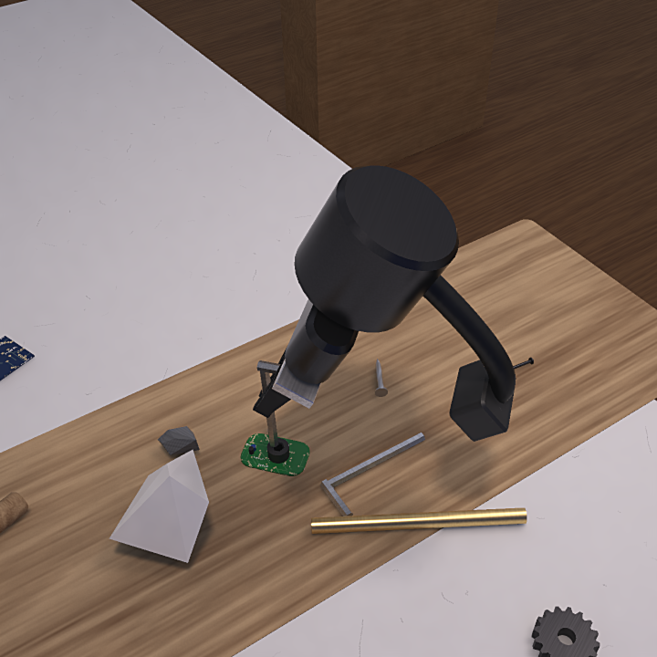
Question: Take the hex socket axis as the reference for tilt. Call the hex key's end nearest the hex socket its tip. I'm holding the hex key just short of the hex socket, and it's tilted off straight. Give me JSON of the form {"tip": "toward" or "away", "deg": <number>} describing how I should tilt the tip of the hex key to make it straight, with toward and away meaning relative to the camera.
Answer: {"tip": "toward", "deg": 2}

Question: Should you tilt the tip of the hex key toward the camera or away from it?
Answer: toward

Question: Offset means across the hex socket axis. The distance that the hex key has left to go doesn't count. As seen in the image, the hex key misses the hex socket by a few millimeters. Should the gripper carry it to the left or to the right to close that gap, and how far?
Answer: To the right, 2.4 mm

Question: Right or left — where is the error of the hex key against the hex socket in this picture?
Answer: Left

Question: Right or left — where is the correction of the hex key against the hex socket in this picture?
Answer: Right
